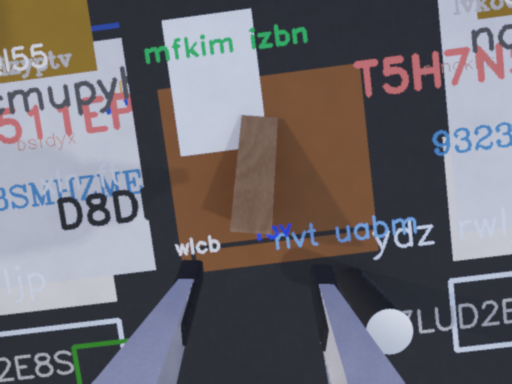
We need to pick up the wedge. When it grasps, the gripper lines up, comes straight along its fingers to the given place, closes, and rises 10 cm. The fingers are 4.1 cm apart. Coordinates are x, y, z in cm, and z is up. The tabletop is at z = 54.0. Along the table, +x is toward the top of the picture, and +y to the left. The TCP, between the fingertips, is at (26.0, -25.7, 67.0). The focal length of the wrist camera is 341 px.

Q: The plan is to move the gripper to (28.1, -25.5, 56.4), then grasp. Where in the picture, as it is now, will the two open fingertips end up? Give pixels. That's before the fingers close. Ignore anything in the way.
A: (226, 193) and (285, 195)

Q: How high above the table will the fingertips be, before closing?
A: 2.4 cm

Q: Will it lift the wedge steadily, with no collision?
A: Yes.

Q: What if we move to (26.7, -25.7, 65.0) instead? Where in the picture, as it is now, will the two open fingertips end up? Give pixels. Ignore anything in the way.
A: (211, 240) and (303, 243)

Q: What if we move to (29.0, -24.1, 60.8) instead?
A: (192, 183) and (264, 185)
